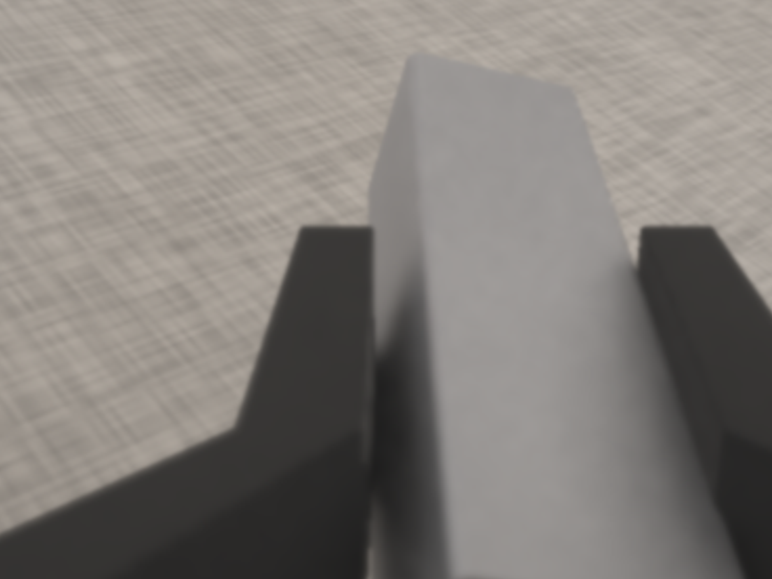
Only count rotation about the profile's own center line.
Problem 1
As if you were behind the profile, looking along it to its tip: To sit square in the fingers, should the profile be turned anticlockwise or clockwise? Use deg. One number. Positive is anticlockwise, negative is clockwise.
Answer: 14.9
